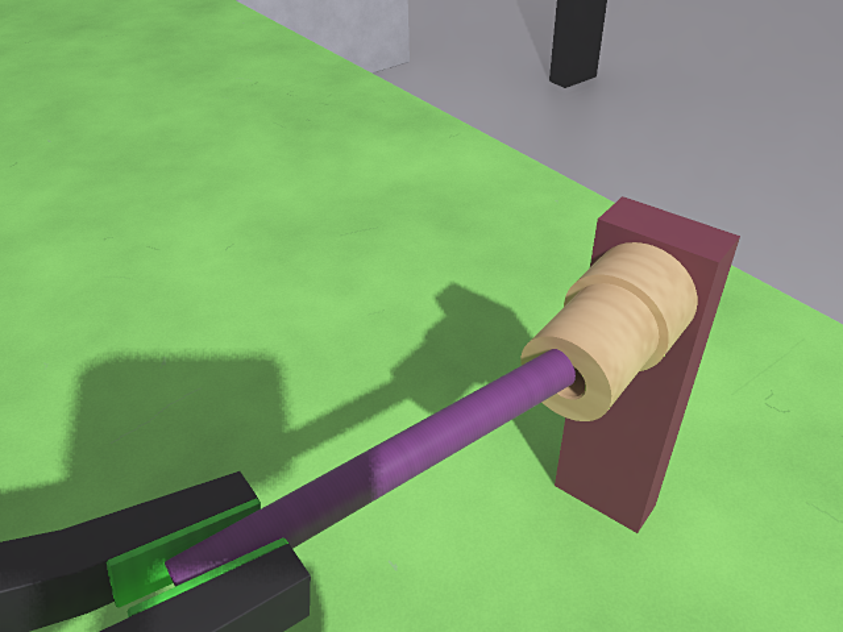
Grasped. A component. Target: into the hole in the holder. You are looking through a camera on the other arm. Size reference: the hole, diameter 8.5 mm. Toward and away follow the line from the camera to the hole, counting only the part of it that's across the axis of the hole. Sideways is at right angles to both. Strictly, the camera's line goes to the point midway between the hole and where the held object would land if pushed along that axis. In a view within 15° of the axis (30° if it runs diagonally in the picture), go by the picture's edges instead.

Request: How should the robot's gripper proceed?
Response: Tilt the component's rear end 15° to the right and 6° toward the viewer, pivoting on its tip. Move the component 2.1 mm to the right and 3.3 mm away from the viewer. Then guide it straight in.
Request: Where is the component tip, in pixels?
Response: (560, 367)
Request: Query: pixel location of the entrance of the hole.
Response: (564, 379)
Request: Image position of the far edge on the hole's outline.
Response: (554, 390)
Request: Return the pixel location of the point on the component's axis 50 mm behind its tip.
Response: (330, 498)
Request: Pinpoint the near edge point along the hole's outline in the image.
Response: (574, 368)
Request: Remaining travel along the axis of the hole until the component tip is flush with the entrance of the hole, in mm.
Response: 1.2 mm
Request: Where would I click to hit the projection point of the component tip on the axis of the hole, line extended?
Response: (561, 383)
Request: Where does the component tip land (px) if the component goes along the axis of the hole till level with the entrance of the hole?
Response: (563, 363)
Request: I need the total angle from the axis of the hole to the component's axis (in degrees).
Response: 16°
